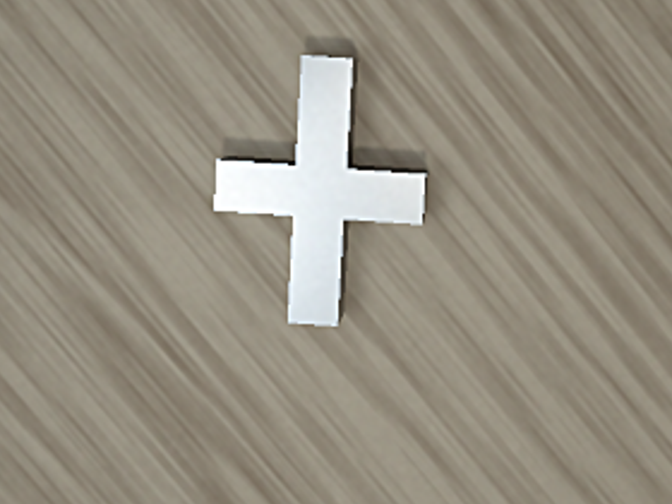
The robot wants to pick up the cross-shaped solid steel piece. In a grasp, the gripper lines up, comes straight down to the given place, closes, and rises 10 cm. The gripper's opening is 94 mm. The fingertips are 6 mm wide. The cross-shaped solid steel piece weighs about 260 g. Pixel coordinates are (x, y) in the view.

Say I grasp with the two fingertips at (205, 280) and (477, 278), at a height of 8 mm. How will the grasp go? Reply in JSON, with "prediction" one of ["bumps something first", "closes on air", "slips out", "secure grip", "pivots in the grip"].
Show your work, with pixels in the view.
Way in: clear.
The fingers overlap it by 6 mm from their tips.
Width at the pads: 16 mm
Once gripped, the pads press on it head-on.
Weight: about 260 g
Center of mass: (323, 189), 31 mm horizontally from the middle of where it's gripped
The pads can hold that.
Answer: {"prediction": "secure grip"}
